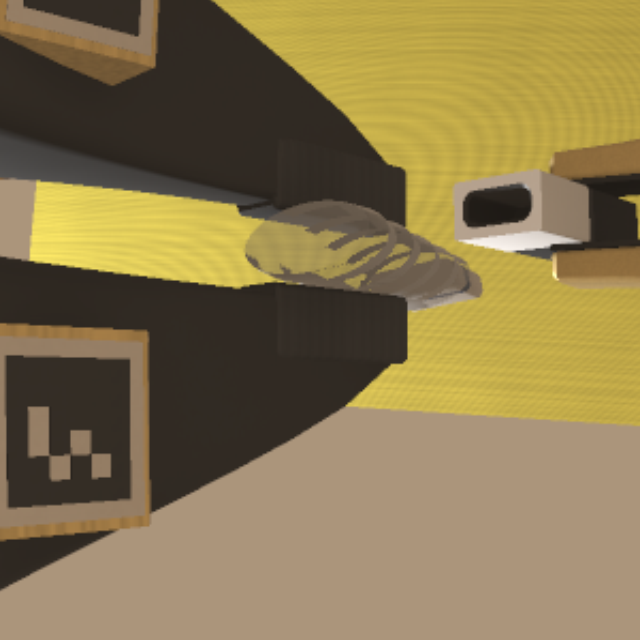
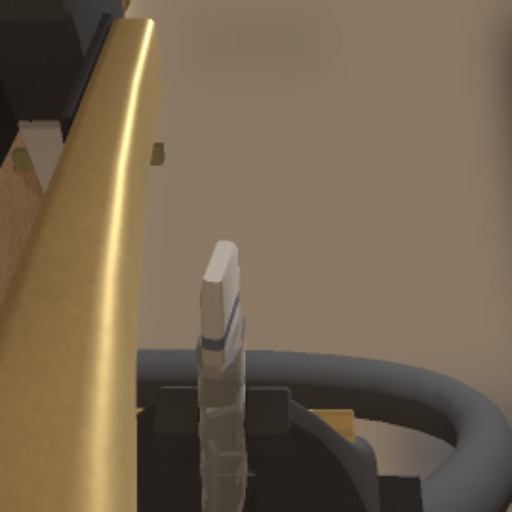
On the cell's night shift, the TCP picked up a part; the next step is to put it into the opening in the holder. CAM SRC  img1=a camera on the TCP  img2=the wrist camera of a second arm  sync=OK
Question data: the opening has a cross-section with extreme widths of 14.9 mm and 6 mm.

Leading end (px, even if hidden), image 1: (448, 293)
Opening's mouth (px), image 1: (496, 205)
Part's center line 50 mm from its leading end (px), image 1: (336, 249)
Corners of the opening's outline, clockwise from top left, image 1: (465, 195), (528, 185), (528, 216), (465, 225)
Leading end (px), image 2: (219, 260)
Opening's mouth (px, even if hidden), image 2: (95, 142)
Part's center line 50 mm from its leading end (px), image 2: (224, 465)
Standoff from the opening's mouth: 25.5 mm
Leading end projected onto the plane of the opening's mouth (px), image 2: (209, 182)
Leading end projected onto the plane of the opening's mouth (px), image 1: (530, 305)
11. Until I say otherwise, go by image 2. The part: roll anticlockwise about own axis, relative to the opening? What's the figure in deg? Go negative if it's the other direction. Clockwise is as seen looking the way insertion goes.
10
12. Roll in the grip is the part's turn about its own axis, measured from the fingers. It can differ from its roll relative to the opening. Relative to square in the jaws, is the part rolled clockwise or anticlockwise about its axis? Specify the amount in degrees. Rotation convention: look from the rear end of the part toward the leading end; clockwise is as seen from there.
Anticlockwise, 10°
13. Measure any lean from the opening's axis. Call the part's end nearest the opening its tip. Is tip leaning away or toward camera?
away
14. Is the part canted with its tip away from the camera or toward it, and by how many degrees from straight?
Tip away from the camera, 21°
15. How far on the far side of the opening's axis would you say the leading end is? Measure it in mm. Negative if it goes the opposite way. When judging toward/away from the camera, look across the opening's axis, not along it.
-13.4
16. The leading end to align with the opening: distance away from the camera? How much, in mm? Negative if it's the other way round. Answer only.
13.4
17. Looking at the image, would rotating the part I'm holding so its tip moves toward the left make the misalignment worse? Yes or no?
No
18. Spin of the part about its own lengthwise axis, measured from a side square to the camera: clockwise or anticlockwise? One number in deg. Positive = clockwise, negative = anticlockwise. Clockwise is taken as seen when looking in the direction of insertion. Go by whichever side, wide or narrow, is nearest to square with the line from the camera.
-16
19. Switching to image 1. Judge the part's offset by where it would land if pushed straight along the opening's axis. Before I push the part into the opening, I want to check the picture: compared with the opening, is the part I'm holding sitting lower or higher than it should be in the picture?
lower
